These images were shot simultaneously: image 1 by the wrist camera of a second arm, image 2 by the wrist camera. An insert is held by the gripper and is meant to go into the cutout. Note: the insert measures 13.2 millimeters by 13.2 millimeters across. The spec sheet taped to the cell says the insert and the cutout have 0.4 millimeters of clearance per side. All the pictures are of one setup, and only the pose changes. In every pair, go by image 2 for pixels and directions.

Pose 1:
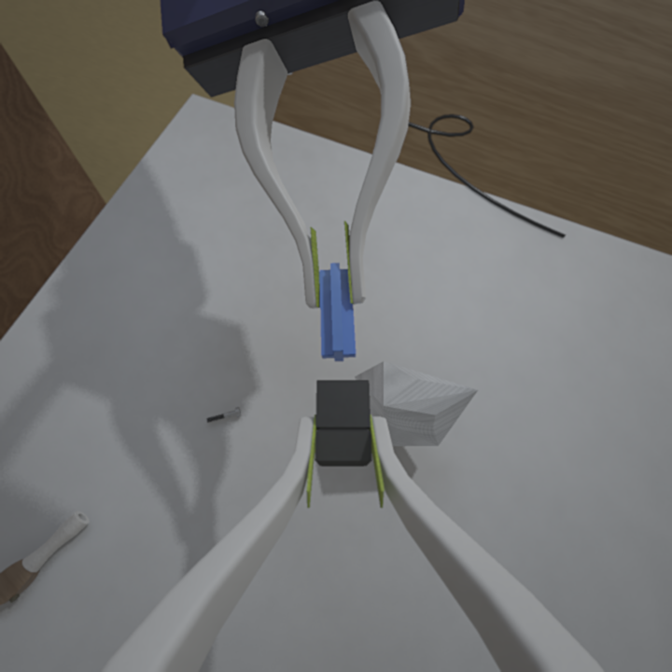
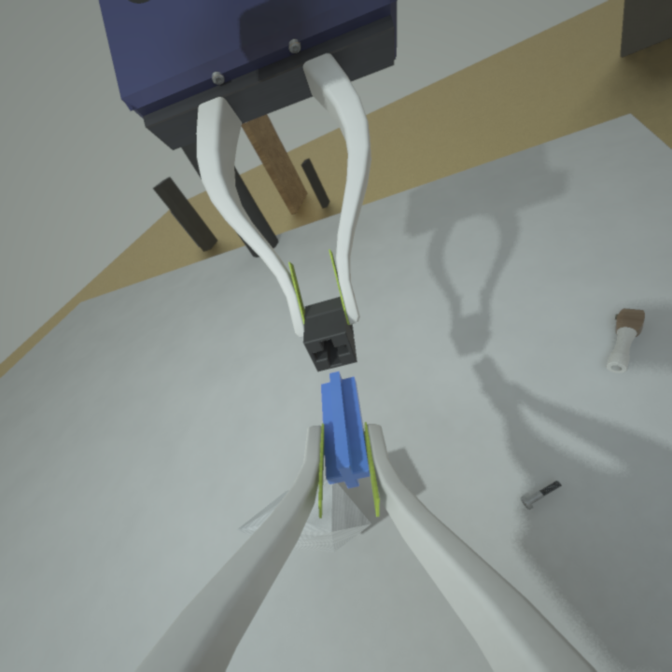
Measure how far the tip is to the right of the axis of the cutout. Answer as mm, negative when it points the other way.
+2
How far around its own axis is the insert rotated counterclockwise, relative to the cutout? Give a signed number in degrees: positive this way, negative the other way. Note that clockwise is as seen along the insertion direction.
-2
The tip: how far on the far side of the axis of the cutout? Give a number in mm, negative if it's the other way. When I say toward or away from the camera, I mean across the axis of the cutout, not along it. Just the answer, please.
+4
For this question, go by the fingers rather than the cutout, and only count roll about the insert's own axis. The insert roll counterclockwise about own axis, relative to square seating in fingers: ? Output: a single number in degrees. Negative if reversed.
+14

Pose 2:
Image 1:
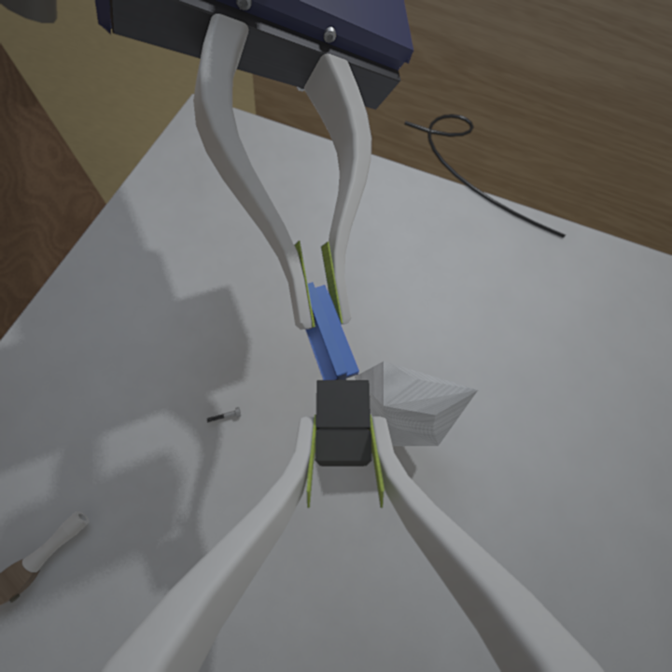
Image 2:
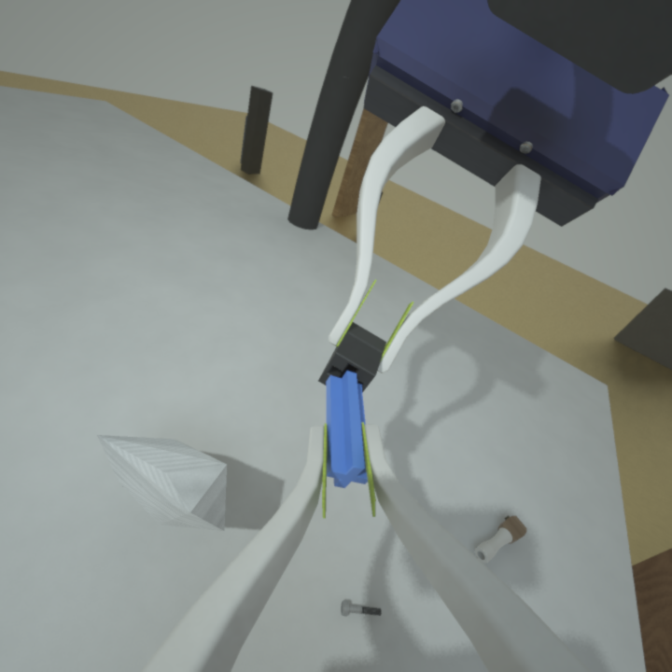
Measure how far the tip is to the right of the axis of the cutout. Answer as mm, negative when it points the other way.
0
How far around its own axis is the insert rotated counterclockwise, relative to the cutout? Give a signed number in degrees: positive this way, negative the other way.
0
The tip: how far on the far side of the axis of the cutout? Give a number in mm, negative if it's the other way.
0
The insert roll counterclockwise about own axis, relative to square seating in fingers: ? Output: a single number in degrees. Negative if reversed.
-26

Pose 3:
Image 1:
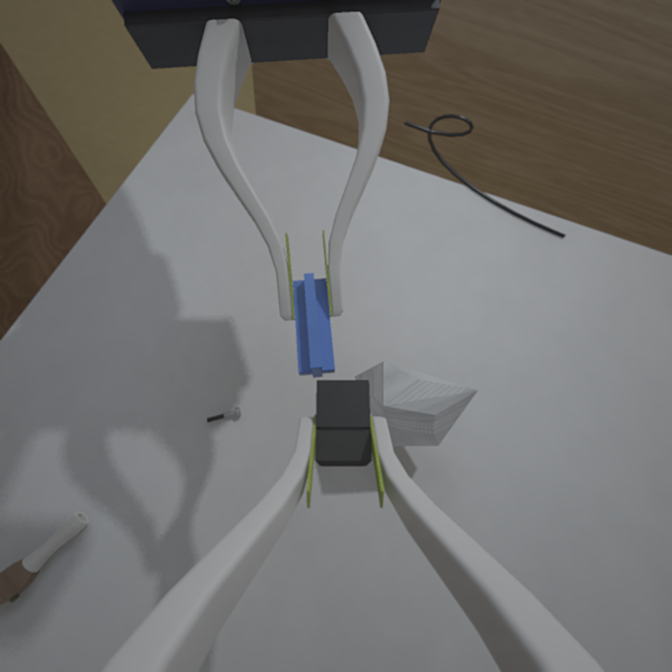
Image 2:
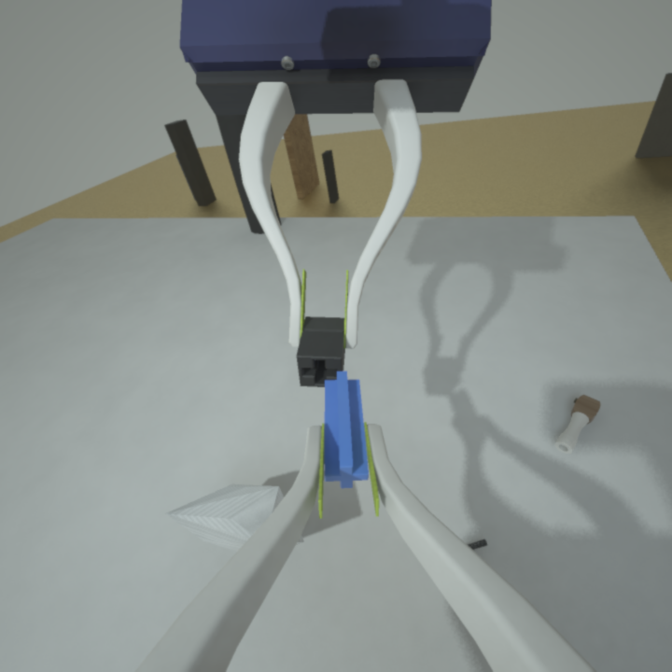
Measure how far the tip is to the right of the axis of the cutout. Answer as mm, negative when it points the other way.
+9
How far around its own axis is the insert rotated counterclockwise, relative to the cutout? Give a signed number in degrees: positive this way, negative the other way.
0
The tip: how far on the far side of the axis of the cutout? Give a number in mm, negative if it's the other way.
-1
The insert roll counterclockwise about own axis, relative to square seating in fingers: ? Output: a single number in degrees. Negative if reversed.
0
